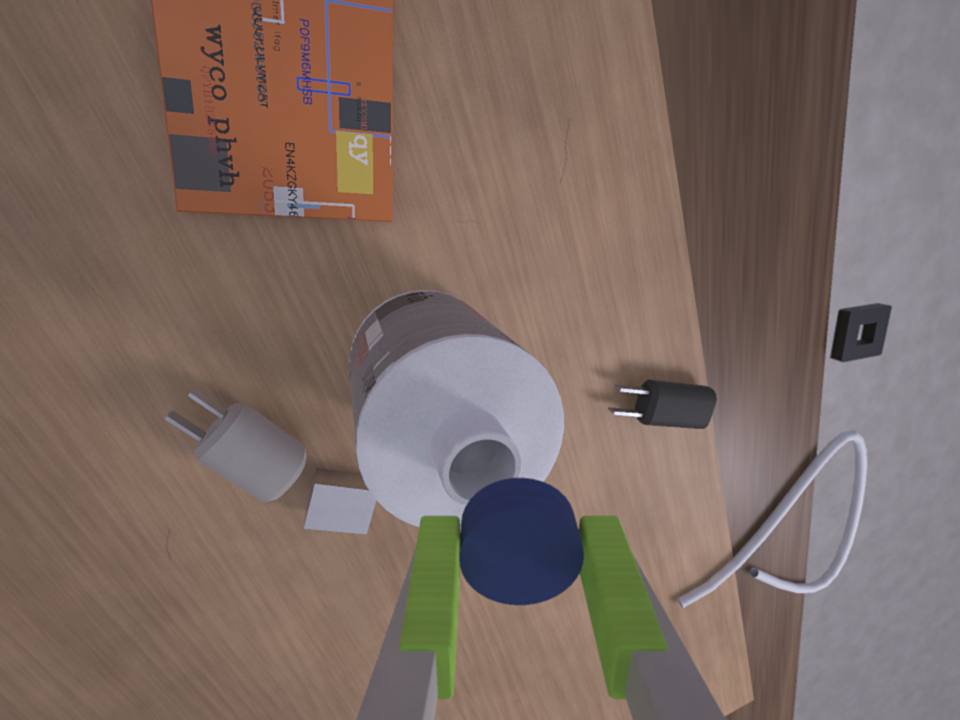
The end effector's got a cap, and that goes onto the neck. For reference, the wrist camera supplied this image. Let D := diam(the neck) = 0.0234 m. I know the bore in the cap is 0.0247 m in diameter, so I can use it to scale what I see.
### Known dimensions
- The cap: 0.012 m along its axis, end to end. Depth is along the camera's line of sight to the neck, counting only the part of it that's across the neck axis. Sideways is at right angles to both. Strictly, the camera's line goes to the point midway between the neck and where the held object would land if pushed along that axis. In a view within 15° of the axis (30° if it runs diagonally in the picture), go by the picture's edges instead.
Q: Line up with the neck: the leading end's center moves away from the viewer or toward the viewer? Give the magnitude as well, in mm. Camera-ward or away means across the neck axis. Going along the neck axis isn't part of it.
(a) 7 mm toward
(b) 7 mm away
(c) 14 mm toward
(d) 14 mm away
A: a
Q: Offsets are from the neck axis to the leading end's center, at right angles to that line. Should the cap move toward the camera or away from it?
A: toward
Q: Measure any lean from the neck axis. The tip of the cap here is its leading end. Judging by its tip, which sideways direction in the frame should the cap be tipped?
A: Left
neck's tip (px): (482, 470)
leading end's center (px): (517, 524)
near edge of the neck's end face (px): (465, 440)
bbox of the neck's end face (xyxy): [443, 433, 521, 506]
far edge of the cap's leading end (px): (538, 563)
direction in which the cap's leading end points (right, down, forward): [0.00, -0.39, 0.92]
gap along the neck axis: 18 mm
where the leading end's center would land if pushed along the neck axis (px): (496, 486)
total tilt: 16°
